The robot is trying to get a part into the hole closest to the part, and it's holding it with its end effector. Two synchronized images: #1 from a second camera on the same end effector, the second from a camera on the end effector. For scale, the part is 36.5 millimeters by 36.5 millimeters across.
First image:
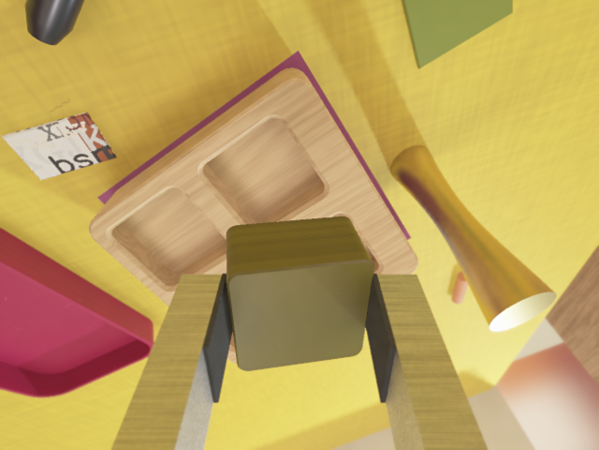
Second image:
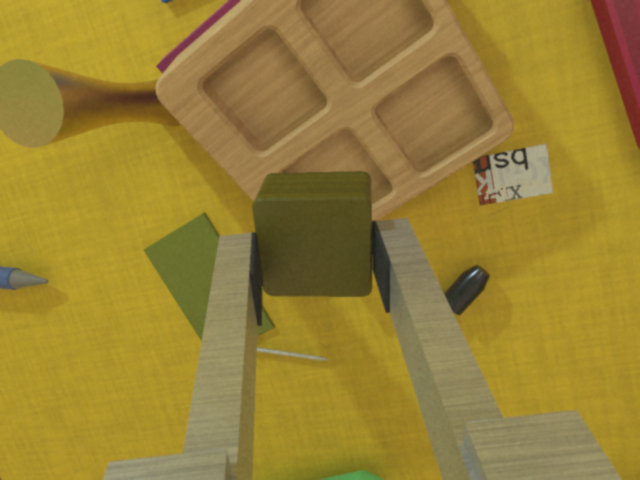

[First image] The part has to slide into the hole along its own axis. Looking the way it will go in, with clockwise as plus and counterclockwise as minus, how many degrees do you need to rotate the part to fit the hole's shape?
-33°
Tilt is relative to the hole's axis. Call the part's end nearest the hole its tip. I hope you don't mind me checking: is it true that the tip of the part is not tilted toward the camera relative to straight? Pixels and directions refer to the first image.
No
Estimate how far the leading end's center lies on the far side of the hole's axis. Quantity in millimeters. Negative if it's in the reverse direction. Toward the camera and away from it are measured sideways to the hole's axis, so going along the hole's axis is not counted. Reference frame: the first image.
10.7
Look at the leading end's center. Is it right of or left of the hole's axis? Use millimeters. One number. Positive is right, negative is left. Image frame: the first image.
7.3
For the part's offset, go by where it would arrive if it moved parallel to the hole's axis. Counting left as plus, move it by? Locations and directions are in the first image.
7.3 mm
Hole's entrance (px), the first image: [265, 181]
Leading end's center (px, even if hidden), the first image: [290, 269]
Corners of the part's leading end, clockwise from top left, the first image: [226, 226], [350, 215], [341, 304], [237, 316]
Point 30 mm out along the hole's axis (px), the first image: [264, 215]
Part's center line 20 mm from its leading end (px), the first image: [301, 317]
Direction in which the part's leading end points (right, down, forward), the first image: [-0.17, -0.54, 0.82]
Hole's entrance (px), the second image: [337, 184]
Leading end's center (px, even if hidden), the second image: [319, 219]
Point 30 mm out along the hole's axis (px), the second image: [340, 220]
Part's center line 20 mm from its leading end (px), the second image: [314, 248]
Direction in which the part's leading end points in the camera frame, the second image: [0.09, -0.49, 0.87]
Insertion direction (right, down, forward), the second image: [-0.01, -0.56, 0.83]
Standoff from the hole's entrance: 46.3 mm
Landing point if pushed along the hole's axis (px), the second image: [318, 163]
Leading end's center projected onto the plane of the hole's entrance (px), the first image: [284, 204]
